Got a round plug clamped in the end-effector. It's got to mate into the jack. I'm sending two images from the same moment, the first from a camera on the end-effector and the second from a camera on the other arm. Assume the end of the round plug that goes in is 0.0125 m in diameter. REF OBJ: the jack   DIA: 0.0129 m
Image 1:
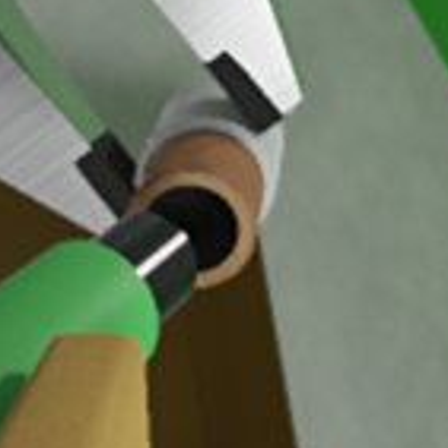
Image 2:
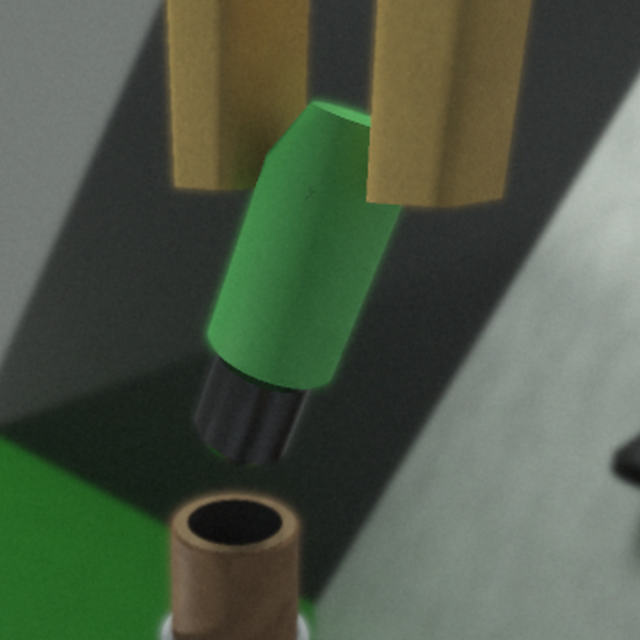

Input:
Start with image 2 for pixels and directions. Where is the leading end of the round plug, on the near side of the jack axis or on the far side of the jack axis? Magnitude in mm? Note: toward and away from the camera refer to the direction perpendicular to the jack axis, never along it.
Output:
3 mm to the near side
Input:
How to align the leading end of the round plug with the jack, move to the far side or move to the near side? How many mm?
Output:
3 mm to the far side
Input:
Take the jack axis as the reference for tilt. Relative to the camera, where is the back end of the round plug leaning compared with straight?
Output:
Toward the camera
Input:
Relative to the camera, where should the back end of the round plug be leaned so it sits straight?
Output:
Away from the camera
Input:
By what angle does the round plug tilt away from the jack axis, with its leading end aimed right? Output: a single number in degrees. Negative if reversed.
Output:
-17.5
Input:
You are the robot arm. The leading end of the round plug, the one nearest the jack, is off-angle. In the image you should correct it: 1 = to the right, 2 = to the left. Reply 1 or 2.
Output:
1
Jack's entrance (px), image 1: (190, 229)
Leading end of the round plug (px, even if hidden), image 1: (159, 253)
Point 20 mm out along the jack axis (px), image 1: (167, 303)
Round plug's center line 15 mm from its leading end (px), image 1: (87, 313)
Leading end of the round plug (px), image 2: (236, 443)
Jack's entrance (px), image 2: (234, 521)
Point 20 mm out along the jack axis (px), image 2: (234, 376)
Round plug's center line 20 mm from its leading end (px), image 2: (286, 307)
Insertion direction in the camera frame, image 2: [0.00, 0.99, 0.12]
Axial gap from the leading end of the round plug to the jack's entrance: 12 mm
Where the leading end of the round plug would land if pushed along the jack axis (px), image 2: (236, 533)
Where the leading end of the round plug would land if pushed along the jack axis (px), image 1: (174, 212)
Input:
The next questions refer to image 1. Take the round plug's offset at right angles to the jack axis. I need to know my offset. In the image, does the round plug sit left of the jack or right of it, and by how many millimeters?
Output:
Left of it, 3 mm
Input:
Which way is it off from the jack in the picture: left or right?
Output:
Left
